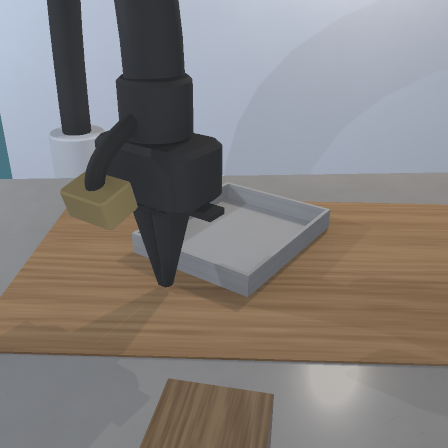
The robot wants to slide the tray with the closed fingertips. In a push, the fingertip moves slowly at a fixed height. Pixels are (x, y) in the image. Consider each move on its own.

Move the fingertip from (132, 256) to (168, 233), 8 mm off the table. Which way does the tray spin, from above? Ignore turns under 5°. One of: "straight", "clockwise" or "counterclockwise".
clockwise

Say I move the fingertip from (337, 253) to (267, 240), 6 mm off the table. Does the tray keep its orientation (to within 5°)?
Yes.

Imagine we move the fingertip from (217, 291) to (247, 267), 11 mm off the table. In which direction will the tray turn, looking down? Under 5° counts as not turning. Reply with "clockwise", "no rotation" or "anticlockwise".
anticlockwise

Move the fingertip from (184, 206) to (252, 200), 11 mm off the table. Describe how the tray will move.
It slides, and turns clockwise by about 25° (seen from above).

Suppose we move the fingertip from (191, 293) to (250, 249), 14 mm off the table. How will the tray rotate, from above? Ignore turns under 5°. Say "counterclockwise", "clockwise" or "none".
counterclockwise
